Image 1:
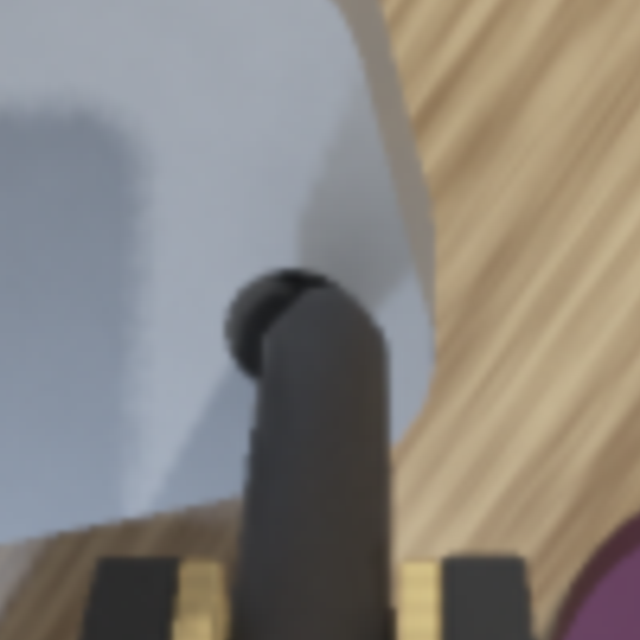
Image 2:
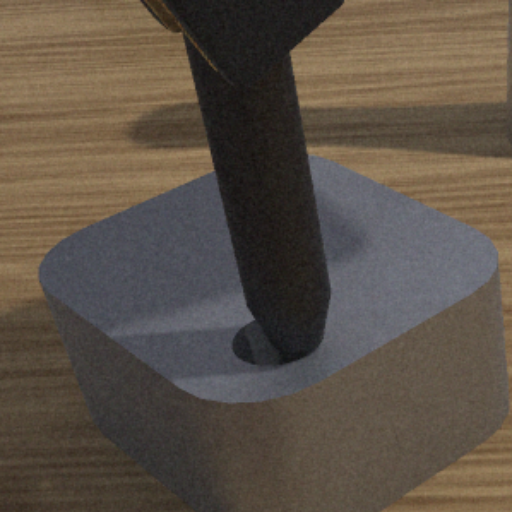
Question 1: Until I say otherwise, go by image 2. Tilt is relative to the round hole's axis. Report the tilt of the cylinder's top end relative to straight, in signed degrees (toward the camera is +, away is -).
+2.2°
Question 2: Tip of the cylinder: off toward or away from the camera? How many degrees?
Away, 2.2°
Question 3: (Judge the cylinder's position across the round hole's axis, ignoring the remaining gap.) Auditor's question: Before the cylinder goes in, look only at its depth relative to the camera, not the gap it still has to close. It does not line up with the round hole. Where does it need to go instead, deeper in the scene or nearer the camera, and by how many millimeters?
Deeper in the scene, 2.2 mm
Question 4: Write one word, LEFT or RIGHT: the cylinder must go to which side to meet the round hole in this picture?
LEFT
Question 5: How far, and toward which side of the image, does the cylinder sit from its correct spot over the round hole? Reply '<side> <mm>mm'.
right 2.1mm
